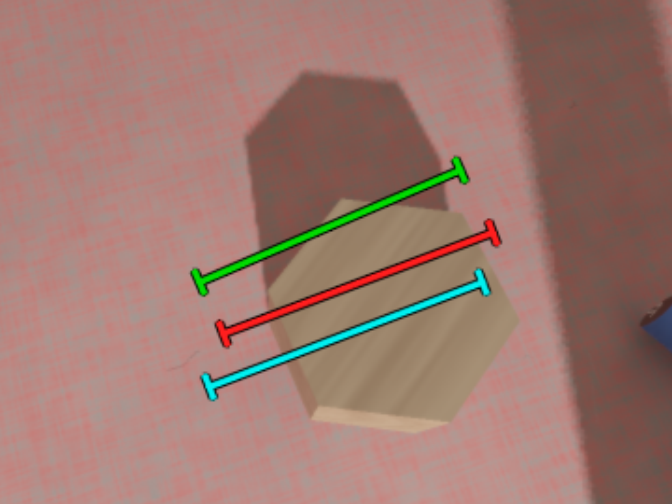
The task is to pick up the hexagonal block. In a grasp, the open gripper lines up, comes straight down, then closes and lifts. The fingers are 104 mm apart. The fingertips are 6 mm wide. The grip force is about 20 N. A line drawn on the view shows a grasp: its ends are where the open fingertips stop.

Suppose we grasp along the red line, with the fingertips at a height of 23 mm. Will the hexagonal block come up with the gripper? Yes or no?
Yes
